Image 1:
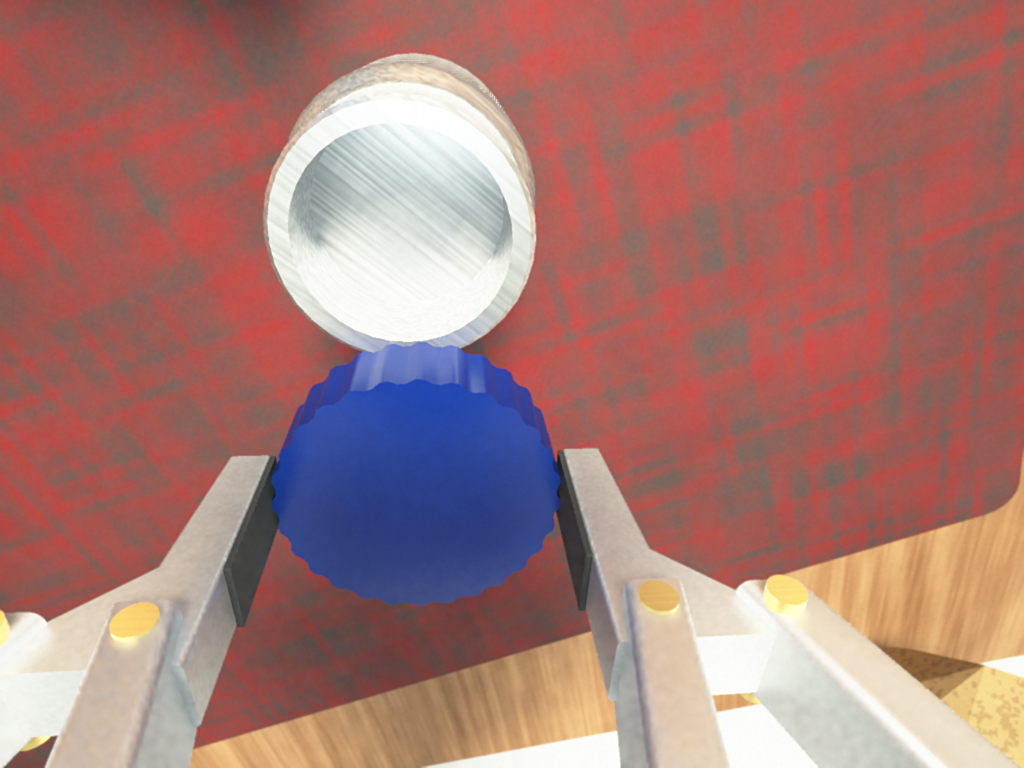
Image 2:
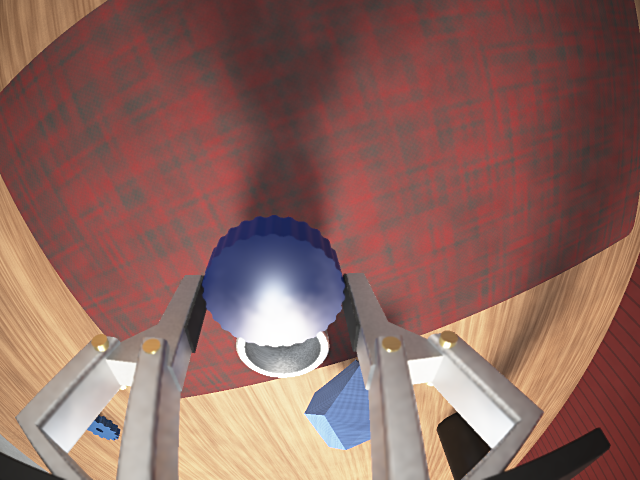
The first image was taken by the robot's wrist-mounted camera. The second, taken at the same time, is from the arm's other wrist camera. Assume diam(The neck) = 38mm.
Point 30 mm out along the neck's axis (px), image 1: [383, 330]
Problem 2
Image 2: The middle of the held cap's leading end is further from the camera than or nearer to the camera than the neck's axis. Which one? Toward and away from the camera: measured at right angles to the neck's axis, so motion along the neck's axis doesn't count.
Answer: Nearer
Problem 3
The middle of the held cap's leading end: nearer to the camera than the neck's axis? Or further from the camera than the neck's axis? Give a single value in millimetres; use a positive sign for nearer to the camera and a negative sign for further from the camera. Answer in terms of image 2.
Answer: 37
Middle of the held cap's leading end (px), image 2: [274, 275]
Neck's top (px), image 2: [282, 350]
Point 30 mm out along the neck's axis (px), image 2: [284, 413]
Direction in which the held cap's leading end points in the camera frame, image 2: [-0.09, -0.48, 0.87]
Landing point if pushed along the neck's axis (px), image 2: [274, 274]
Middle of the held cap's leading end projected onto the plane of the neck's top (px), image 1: [422, 457]
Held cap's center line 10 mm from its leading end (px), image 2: [273, 293]
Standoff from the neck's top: 0 mm
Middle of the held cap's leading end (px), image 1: [422, 458]
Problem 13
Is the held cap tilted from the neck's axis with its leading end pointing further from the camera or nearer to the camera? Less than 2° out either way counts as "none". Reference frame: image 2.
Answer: none
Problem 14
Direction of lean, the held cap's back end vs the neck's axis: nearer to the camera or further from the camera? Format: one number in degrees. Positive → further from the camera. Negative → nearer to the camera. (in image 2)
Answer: 1
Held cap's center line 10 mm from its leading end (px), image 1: [420, 496]
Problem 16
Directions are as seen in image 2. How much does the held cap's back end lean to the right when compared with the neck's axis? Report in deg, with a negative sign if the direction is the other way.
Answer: 0
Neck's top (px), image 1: [402, 241]
